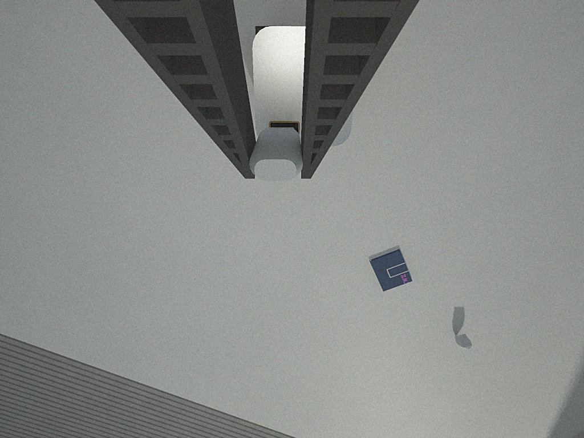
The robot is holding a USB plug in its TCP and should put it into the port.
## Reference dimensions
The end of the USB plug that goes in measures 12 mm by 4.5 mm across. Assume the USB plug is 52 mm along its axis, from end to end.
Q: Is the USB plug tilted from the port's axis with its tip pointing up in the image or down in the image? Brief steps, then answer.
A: Tip at [279, 132]
50 mm back along its center line: [275, 168]
If it were straight, that would be at [275, 172]
The difference has a component of 4.4 px up in the image
At about 3.1 px/mm, that's 4.4 / 3.1 = 1.4 mm
Its rear end leans asin(1.4 / 50) = 2° that way, so its tip points down in the image
Answer: down
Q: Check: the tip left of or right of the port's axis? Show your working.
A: Tip at [279, 132], port at [284, 128]
Gap along the axis ≈ 6.6 mm
Pushed straight in, it lands at [280, 129]
Its miss has a component of 4.0 px left
Scale that way ≈ 2.22 px/mm
Offset = 4.0 / 2.22 = 1.8 mm
Answer: left
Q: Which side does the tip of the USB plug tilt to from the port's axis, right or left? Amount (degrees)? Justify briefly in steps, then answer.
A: Tip at [279, 132]
50 mm back along its center line: [275, 168]
If it were straight, that would be at [275, 172]
The difference has a component of 0.6 px right
At about 3.26 px/mm, that's 0.6 / 3.26 = 0.2 mm
Its rear end leans asin(0.2 / 50) = 0° that way
Answer: 0 deg
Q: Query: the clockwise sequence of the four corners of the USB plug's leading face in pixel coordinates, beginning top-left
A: [266, 127], [293, 127], [293, 137], [266, 137]
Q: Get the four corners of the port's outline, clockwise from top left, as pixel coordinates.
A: [270, 122], [298, 122], [298, 133], [270, 133]
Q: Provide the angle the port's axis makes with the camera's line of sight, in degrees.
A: 13
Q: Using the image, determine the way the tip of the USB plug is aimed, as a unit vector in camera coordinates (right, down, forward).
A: [0.00, -0.44, 0.90]
